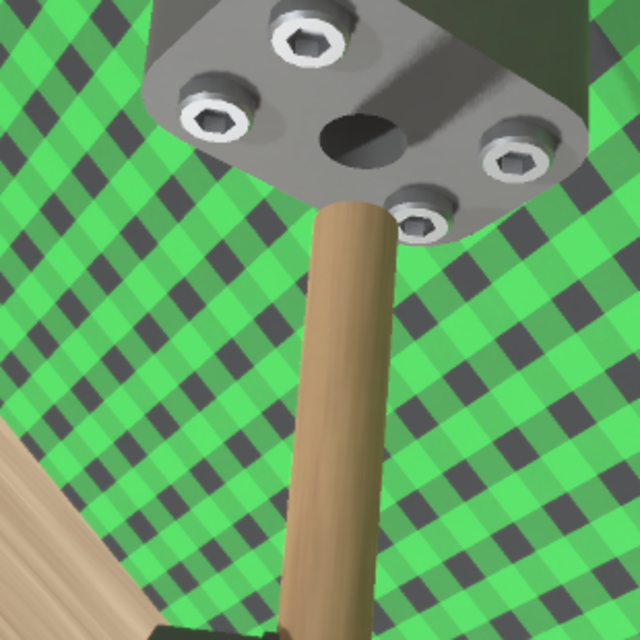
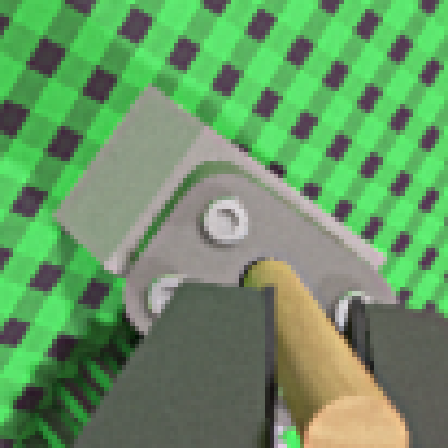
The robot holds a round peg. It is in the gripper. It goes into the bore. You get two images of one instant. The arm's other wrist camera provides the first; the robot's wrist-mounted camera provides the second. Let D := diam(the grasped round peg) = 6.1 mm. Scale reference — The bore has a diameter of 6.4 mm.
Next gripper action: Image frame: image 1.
Shift the round peg 0.8 mm toward the camera. Then guide it straight in.
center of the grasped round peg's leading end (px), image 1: (356, 226)
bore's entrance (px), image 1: (363, 142)
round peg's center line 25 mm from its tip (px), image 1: (330, 549)
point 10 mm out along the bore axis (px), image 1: (355, 260)
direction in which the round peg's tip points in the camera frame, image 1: [0.06, -0.93, 0.37]
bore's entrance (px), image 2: (265, 285)
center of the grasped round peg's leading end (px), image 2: (270, 286)
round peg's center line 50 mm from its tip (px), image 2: (326, 389)
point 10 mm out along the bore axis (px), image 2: (271, 298)
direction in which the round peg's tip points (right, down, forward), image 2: [-0.14, -0.11, 0.98]
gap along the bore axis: 6.7 mm
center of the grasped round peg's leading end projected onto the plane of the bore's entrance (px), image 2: (266, 278)
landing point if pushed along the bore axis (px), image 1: (360, 148)

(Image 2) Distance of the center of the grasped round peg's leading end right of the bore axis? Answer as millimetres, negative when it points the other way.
0.1
